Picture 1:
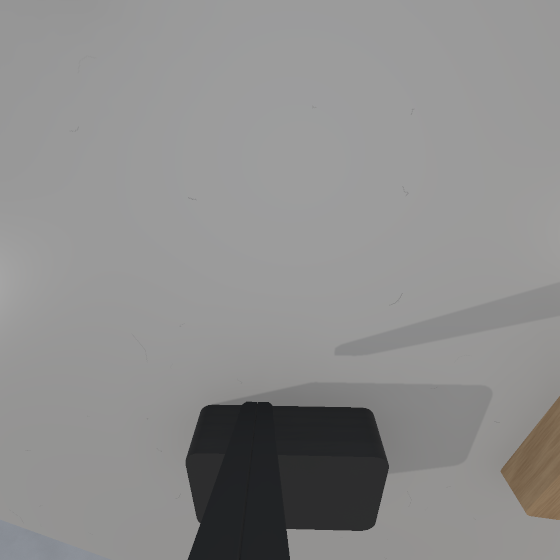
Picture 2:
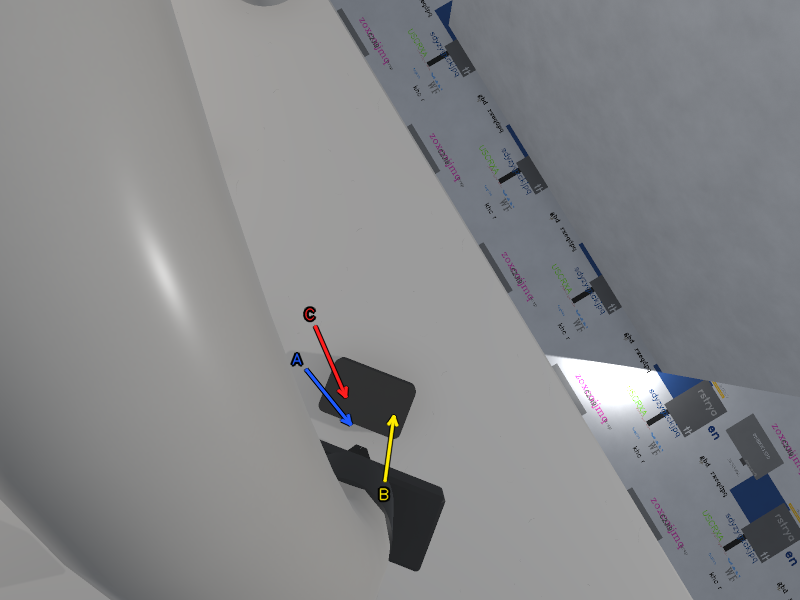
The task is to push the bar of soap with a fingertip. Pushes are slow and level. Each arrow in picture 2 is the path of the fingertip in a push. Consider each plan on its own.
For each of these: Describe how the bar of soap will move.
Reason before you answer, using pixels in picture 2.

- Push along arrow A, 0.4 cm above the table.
Center of mass: (368, 396)
Path: (306, 369) to (350, 424)
Looking along the push, its line passes 3.0 cm right of the center of mass.
Pushing on the right turns it counterclockwise.
Answer: It slides, and turns counterclockwise by about 40° (seen from above).

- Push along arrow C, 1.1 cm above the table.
Center of mass: (368, 396)
Path: (315, 326) to (345, 396)
Looking along the push, its line passes 1.9 cm right of the center of mass.
Pushing on the right turns it counterclockwise.
Answer: It slides, and turns counterclockwise by about 15° (seen from above).
